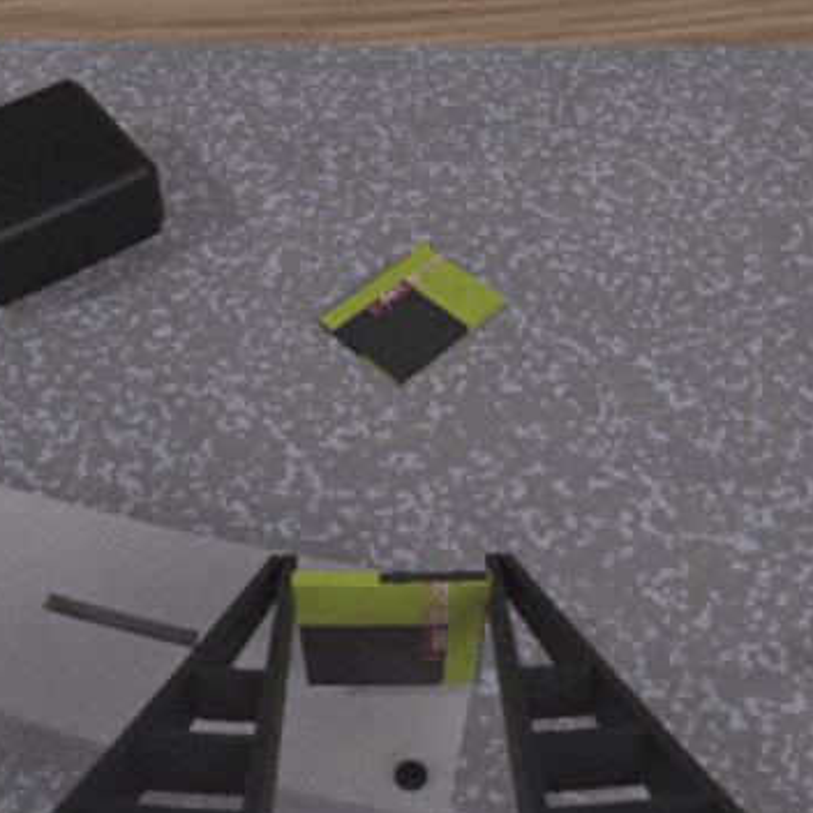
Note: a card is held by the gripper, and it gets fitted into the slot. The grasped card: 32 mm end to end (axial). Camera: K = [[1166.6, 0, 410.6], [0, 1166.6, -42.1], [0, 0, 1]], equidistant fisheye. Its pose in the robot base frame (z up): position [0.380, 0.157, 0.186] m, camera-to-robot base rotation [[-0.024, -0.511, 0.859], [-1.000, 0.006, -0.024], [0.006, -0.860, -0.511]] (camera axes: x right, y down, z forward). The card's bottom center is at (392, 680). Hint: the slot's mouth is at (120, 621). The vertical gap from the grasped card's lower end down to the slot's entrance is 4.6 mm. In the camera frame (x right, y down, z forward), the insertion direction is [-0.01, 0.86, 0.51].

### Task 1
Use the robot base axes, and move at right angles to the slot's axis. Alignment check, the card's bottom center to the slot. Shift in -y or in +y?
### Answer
+y
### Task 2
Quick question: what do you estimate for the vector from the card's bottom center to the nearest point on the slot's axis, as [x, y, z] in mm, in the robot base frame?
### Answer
[10.9, 41.5, 0.0]
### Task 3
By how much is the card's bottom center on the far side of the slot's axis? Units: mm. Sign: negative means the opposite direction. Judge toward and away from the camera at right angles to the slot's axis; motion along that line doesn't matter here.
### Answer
-21.3
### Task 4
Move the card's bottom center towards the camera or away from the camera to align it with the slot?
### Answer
Away
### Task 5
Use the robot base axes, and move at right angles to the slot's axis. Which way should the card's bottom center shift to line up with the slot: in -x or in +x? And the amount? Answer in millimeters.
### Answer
10.9 mm +x
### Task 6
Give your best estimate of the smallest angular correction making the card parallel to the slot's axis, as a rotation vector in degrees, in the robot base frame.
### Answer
[0, 0, 0]
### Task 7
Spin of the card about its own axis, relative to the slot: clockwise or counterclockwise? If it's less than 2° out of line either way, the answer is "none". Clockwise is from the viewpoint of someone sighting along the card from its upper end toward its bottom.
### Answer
Counterclockwise
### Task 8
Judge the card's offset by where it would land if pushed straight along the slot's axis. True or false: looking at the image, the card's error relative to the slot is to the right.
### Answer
True
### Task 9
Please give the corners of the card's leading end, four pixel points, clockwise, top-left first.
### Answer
(308, 673), (476, 671), (477, 684), (308, 686)
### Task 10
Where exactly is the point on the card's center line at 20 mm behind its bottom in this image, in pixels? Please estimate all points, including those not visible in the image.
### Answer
(392, 620)
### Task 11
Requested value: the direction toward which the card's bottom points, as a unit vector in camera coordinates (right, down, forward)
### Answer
[-0.01, 0.86, 0.51]
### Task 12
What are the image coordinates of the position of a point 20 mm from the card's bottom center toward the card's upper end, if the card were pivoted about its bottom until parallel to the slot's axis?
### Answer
(392, 620)
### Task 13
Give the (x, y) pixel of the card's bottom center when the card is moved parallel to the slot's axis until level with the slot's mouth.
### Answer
(393, 692)
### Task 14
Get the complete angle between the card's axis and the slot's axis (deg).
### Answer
0
